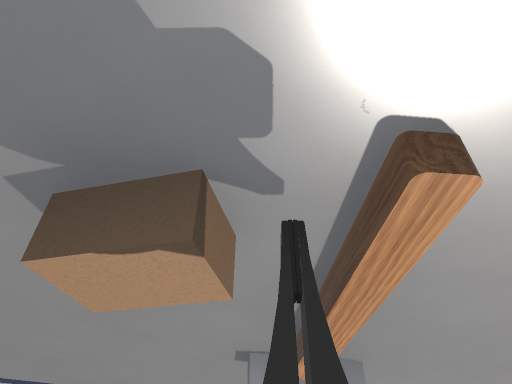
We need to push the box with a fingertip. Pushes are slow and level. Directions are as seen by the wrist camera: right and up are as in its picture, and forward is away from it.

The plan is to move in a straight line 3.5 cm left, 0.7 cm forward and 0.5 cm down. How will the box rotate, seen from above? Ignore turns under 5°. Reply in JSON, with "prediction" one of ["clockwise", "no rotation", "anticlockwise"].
{"prediction": "no rotation"}

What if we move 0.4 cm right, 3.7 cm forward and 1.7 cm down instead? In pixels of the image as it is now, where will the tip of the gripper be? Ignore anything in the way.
(292, 254)

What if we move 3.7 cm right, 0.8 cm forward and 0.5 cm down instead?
(386, 238)
